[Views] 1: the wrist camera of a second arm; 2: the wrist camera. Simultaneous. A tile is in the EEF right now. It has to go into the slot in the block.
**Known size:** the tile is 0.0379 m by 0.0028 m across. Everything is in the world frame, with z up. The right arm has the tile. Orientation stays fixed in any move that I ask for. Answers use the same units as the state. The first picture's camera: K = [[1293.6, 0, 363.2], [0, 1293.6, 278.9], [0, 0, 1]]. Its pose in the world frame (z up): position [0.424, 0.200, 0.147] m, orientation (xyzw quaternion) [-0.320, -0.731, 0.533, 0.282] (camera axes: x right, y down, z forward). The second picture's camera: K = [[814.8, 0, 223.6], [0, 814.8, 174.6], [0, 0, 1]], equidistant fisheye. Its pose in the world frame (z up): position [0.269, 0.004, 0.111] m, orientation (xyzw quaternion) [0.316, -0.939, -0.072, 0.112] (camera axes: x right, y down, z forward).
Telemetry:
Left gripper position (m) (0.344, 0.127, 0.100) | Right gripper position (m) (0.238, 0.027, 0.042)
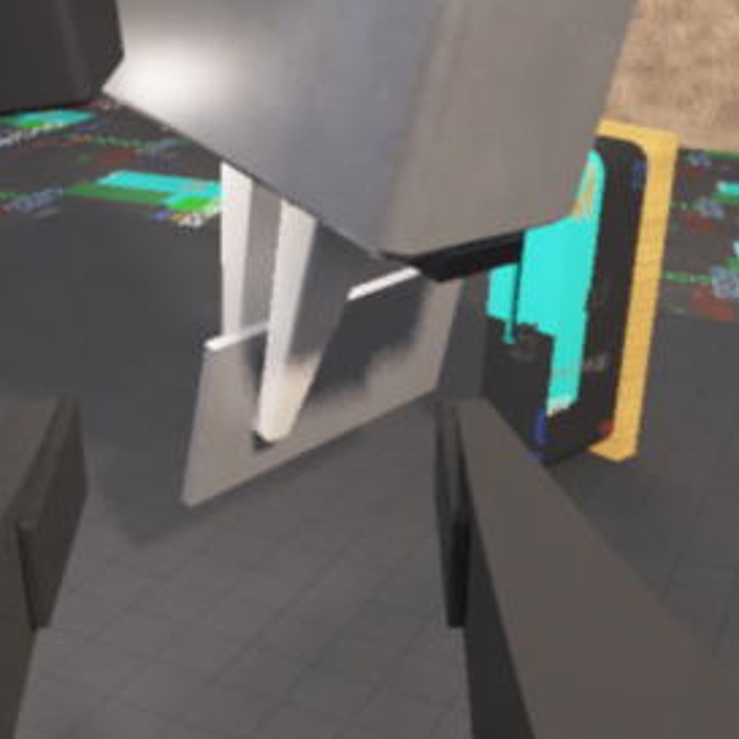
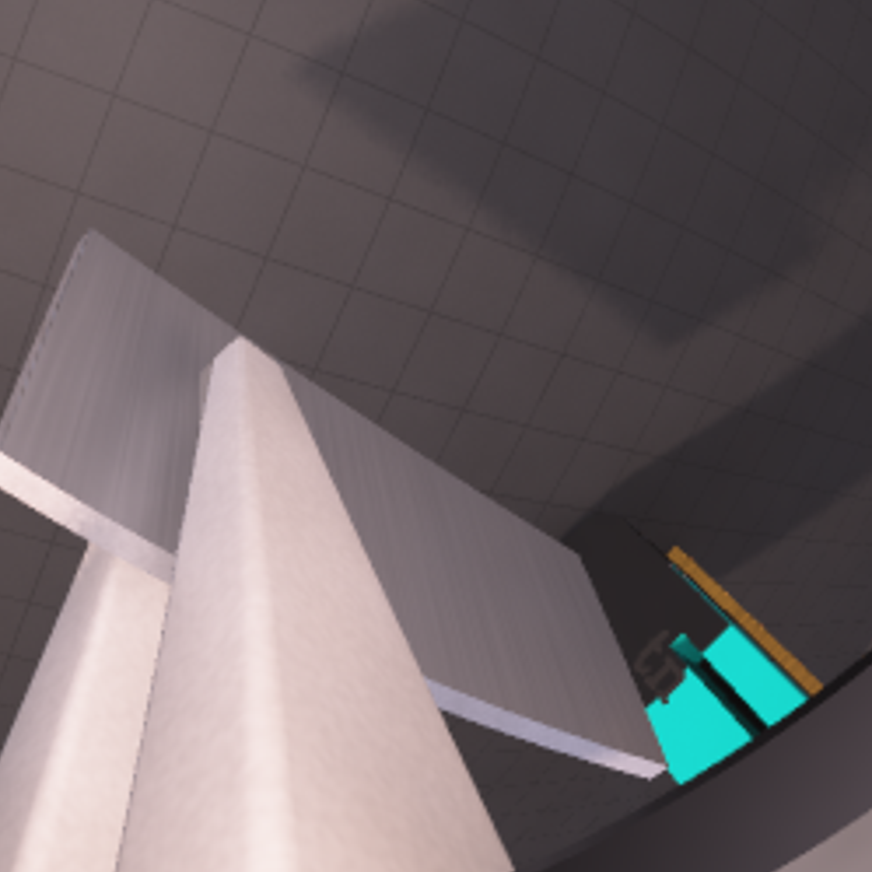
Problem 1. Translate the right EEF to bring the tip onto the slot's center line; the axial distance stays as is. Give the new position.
(0.238, 0.023, 0.048)
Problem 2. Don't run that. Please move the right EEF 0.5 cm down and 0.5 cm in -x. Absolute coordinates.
(0.233, 0.027, 0.037)
